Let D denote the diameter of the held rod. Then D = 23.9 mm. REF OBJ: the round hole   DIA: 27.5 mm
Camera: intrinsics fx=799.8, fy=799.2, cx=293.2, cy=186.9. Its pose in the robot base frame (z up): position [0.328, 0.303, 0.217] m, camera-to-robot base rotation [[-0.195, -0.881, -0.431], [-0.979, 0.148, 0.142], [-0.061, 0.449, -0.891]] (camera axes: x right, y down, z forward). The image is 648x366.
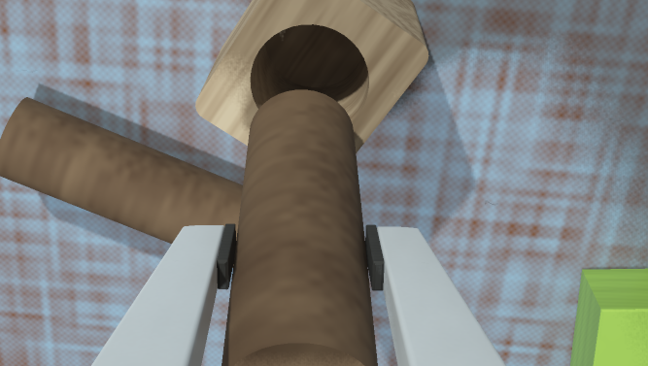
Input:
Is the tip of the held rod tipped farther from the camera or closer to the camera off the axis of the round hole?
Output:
closer

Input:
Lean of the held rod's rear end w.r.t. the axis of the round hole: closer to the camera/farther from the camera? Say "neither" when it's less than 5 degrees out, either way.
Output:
farther

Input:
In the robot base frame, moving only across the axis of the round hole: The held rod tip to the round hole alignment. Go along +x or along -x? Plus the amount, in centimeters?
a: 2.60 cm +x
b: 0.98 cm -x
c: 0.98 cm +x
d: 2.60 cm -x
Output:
c

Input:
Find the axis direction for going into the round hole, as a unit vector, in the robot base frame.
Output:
[0.00, 0.00, -1.00]

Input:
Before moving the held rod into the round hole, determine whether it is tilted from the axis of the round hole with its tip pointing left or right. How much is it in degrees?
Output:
3.5 degrees left

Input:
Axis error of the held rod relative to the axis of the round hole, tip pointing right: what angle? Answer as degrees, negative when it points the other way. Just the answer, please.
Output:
-3.5

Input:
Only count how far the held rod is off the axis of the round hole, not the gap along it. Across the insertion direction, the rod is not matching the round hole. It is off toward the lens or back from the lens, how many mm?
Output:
Back from the lens, 10.4 mm.

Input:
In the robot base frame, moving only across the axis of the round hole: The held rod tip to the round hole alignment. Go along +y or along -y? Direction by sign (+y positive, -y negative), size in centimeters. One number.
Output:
-0.34
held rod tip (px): (301, 136)
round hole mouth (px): (309, 82)
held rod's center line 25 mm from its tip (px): (301, 198)
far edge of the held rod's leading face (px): (295, 180)
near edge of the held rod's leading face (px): (308, 90)
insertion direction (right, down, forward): [0.06, -0.45, 0.89]
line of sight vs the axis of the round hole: 19.4 degrees
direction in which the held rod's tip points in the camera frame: [0.01, -0.55, 0.84]

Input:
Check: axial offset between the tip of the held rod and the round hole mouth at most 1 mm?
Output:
no
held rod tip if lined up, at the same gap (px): (308, 94)
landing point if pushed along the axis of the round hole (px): (303, 124)
